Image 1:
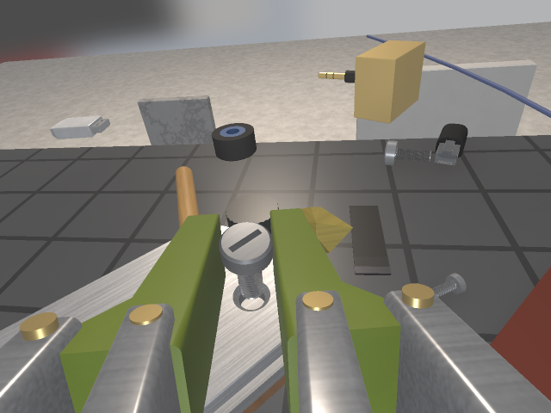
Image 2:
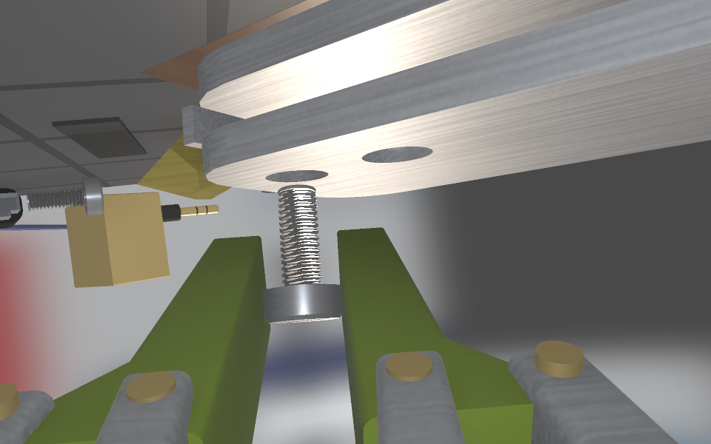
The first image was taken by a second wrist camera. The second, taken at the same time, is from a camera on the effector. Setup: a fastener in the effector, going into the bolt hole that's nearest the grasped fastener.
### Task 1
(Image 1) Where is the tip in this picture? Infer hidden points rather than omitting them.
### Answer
(251, 289)
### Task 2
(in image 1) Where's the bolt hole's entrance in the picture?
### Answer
(251, 295)
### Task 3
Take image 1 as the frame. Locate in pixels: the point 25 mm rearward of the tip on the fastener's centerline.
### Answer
(245, 242)
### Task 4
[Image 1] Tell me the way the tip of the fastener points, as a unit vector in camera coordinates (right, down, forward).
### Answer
[0.01, 0.70, 0.72]
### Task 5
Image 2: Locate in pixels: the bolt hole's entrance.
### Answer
(297, 176)
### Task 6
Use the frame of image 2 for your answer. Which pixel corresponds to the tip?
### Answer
(296, 189)
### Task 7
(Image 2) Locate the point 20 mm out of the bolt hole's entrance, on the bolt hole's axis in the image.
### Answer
(304, 276)
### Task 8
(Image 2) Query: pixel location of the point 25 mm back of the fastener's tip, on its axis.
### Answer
(303, 315)
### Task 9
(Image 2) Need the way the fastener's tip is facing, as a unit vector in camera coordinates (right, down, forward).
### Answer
[-0.07, -0.98, 0.21]
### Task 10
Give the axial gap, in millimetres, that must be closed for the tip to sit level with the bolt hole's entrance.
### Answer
2.6 mm
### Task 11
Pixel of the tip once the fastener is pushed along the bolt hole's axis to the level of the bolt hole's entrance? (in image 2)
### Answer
(295, 176)
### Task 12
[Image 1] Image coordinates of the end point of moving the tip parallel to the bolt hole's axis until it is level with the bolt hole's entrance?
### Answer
(252, 294)
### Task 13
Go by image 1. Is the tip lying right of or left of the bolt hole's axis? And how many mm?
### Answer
right, 0.3 mm
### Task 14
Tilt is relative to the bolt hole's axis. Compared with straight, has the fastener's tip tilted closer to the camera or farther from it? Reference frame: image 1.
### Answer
Farther from the camera.
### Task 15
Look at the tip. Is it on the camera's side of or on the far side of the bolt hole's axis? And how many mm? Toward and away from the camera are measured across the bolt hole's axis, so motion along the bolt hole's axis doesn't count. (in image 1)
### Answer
far side, 0.3 mm
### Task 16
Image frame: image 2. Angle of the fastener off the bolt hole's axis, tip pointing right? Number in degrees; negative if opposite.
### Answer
+1
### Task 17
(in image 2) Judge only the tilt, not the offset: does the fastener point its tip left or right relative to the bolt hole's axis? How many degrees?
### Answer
right, 1°
